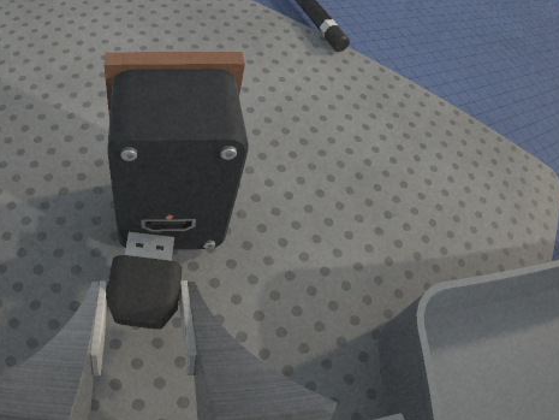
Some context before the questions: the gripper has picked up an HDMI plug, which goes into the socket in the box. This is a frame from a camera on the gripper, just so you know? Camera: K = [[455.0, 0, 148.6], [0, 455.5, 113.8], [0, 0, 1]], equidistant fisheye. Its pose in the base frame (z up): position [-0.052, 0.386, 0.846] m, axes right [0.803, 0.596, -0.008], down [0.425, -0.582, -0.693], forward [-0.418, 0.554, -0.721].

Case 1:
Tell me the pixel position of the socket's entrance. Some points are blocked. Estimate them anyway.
(168, 225)
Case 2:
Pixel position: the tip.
(151, 236)
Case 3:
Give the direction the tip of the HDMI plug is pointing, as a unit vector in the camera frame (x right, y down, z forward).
[0.13, -0.76, 0.64]
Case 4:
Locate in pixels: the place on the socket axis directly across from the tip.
(168, 236)
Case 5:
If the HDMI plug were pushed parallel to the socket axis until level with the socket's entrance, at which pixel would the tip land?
(151, 225)
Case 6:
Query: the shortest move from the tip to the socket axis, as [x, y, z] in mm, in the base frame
[4.3, 3.2, 0.0]
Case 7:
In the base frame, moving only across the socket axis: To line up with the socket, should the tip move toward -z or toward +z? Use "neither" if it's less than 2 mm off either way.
neither
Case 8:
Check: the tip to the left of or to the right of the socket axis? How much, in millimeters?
Left, 5.3 mm
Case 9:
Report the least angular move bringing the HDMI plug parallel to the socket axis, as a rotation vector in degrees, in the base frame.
[-3, -2, 8]
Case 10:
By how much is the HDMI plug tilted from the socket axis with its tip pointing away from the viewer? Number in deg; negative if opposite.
-4
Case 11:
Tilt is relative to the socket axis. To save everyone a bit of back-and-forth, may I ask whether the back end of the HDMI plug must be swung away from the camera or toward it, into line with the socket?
Toward
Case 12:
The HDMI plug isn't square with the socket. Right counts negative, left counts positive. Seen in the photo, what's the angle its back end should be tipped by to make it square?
-8°
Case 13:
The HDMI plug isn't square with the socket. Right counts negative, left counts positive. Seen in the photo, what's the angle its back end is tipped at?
8°
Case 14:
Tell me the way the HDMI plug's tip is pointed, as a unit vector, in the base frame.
[-0.48, 0.87, 0.06]
